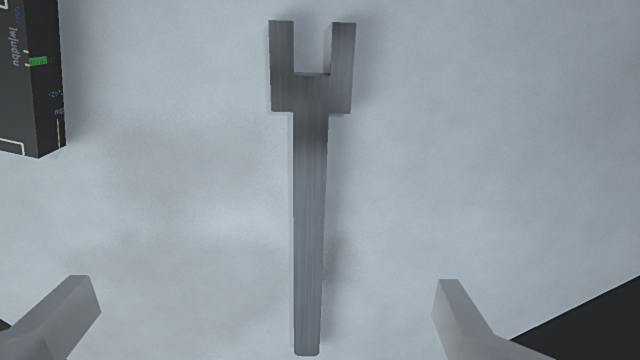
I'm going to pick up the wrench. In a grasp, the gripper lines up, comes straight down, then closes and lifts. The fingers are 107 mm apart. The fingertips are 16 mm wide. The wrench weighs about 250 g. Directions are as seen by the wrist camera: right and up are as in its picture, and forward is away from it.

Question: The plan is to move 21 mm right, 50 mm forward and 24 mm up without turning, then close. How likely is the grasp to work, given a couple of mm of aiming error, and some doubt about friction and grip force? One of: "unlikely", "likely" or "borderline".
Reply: unlikely

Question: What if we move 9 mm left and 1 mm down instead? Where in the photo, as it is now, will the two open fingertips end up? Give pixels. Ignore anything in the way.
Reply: [68, 297] and [407, 300]

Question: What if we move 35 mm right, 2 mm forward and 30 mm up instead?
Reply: [209, 200] and [543, 203]

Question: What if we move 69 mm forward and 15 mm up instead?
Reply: [183, 221] and [389, 223]

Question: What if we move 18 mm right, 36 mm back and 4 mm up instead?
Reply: [68, 333] and [577, 338]

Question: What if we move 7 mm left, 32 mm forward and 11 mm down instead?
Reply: [131, 294] and [391, 297]

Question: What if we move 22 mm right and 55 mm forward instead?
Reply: [218, 256] and [442, 258]
